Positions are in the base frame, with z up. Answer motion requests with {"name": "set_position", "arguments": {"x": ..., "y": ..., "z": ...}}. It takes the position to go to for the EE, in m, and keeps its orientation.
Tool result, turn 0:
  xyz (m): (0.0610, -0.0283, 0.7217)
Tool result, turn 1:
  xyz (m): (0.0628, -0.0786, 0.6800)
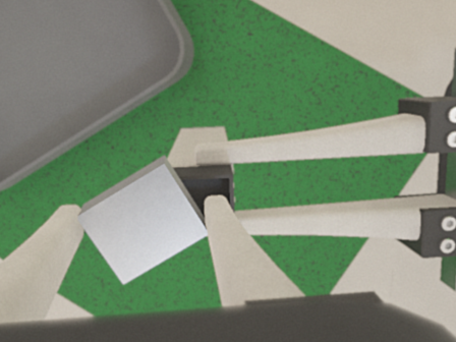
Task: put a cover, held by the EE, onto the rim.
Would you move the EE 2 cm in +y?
{"name": "set_position", "arguments": {"x": 0.0628, "y": -0.0586, "z": 0.6800}}

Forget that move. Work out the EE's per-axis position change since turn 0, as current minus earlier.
(0.0018, -0.0503, -0.0417)
